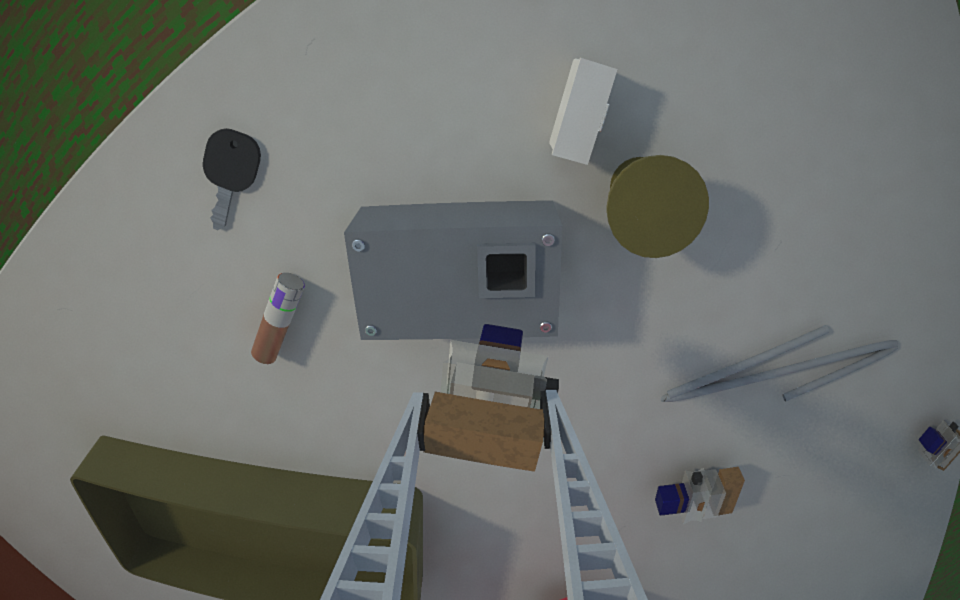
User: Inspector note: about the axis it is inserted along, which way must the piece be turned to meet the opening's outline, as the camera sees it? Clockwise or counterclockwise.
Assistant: counterclockwise
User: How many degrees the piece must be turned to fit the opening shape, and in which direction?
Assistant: 8.2° counterclockwise
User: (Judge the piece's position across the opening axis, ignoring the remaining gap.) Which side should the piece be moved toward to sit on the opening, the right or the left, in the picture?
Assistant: right
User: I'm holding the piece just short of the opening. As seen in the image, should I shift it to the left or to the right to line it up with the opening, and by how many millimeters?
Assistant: To the right, 3.5 mm
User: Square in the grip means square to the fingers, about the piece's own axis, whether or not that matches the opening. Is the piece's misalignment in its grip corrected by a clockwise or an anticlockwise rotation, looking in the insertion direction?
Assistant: Anticlockwise
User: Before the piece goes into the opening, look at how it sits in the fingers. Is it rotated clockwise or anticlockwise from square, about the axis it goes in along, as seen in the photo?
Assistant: It's rotated clockwise from square.
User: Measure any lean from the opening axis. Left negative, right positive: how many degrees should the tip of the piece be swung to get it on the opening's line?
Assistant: -7.2°
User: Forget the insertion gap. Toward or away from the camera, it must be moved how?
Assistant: Toward the camera
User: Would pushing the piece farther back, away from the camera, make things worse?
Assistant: Yes
